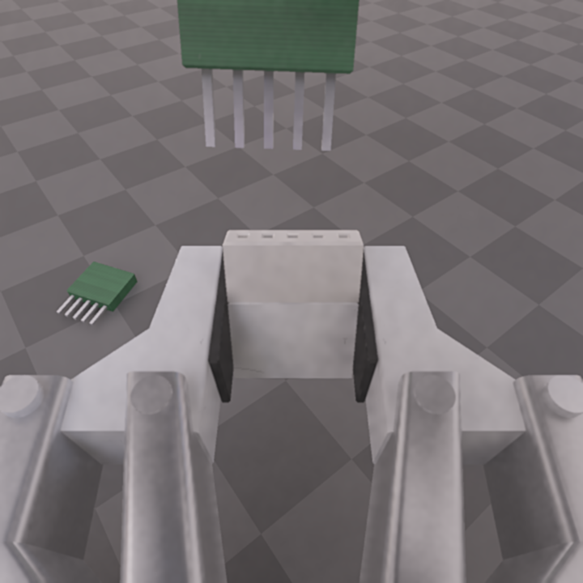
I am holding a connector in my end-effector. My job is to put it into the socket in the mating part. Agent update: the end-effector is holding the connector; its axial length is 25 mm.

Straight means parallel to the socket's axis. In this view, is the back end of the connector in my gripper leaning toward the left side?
No
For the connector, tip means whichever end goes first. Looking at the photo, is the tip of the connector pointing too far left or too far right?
It's pointing too far left.
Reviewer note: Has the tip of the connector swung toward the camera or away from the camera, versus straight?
The tip has swung 2° toward the camera.
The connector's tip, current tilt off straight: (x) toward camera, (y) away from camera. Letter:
x
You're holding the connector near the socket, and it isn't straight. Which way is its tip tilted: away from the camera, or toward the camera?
toward
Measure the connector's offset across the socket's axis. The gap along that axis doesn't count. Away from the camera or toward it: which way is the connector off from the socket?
toward
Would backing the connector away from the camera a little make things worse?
No
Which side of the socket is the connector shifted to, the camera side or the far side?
The camera side, 1.1 mm.
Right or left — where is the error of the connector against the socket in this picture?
Left
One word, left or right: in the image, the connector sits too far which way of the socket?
left
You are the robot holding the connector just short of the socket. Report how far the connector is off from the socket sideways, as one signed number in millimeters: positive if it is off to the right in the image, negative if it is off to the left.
-3.0 mm
